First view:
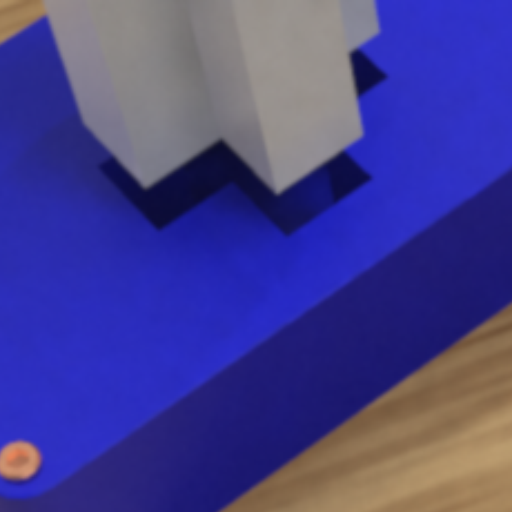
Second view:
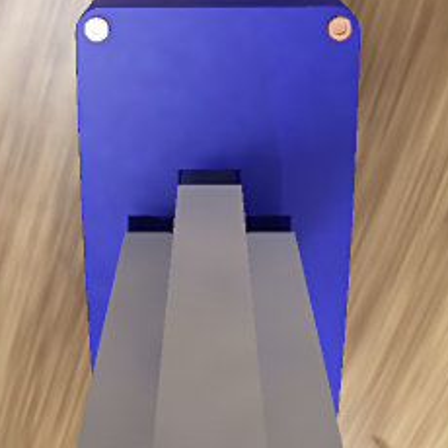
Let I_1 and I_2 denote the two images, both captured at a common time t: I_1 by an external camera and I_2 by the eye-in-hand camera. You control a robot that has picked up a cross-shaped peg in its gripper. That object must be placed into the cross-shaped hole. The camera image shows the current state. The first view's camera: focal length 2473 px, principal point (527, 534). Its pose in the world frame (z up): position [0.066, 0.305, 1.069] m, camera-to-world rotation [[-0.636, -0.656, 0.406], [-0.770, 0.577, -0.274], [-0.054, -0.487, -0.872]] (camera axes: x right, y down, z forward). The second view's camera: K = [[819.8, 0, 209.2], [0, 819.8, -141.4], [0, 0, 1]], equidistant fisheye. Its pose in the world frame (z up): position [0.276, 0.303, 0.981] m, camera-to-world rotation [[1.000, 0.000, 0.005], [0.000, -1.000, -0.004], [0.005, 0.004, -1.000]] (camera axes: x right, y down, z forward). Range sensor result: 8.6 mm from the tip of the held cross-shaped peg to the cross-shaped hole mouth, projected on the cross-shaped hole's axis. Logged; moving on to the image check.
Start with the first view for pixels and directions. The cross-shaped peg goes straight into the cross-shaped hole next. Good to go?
Yes. It's lined up and straight, so slide it straight in.
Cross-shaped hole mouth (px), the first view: (243, 121)
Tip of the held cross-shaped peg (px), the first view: (234, 83)
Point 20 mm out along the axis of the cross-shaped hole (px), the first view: (221, 29)
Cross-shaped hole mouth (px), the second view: (209, 242)
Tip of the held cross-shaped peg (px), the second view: (209, 257)
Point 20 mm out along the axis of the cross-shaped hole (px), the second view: (209, 280)
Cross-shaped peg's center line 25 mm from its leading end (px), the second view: (209, 308)
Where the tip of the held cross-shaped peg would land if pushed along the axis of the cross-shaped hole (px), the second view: (209, 242)
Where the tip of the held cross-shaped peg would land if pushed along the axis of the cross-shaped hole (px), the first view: (243, 121)
